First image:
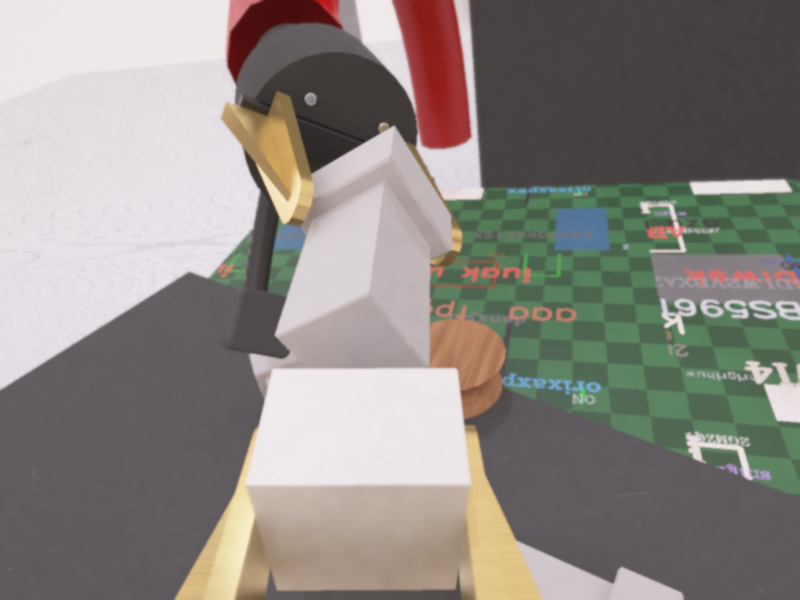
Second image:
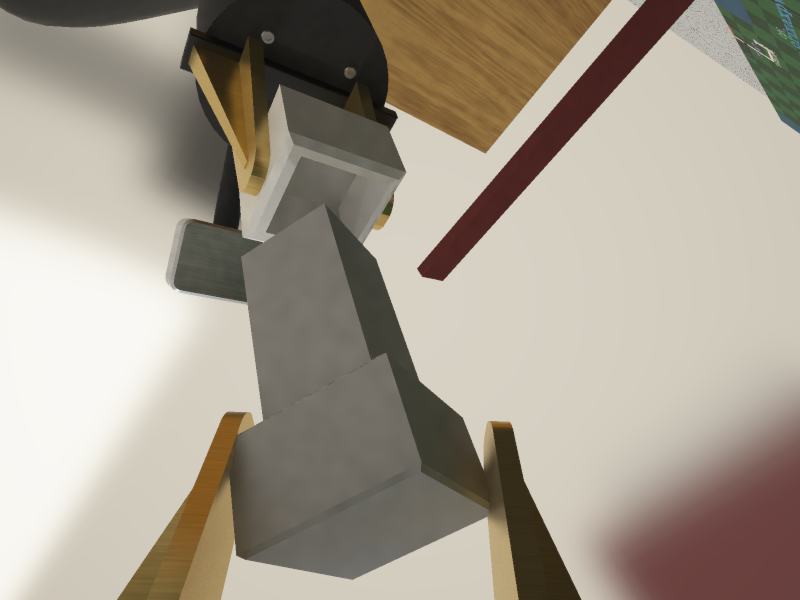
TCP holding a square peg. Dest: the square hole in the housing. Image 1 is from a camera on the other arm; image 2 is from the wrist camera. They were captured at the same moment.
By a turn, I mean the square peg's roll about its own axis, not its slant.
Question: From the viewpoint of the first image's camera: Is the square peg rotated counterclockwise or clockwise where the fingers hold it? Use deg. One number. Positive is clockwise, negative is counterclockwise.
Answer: 30

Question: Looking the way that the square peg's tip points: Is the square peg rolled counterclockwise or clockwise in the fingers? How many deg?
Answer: 30° counterclockwise

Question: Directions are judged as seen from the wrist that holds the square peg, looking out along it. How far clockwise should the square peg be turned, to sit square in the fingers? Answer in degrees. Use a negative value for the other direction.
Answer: 30
